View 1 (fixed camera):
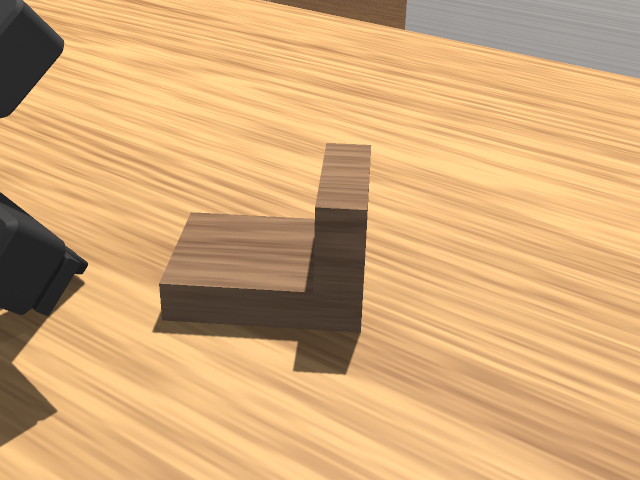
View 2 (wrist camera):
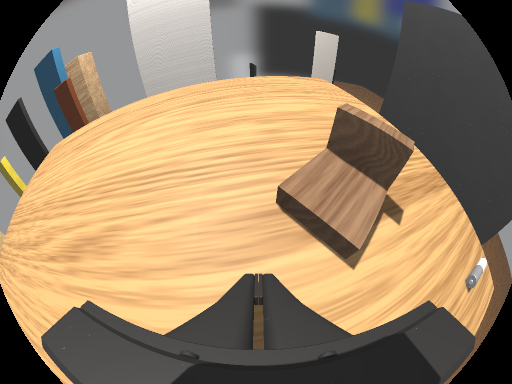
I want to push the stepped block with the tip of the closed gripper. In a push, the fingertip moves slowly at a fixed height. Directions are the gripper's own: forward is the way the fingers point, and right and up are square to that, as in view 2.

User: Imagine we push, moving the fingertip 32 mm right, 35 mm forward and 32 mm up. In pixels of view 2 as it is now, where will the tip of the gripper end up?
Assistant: [306, 200]

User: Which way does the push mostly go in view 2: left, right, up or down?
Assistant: up

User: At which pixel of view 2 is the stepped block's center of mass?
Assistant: [352, 172]

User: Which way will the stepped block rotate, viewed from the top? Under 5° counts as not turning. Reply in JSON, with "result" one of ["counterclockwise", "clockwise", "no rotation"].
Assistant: {"result": "clockwise"}
